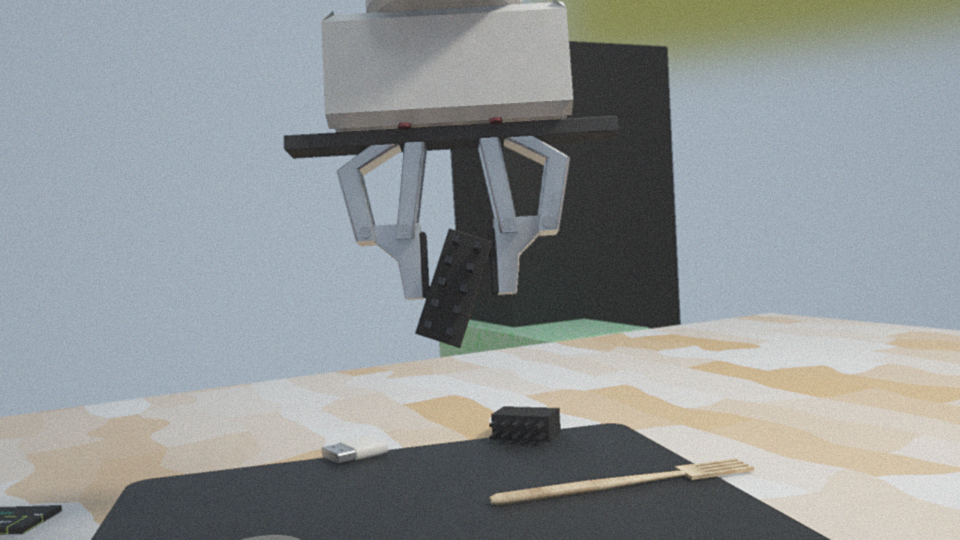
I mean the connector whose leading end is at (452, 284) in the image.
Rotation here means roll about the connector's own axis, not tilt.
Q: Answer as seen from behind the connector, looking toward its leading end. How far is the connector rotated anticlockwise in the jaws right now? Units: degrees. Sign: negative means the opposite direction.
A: 21
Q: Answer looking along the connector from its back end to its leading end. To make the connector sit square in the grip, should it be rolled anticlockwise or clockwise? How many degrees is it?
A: Clockwise, 21°
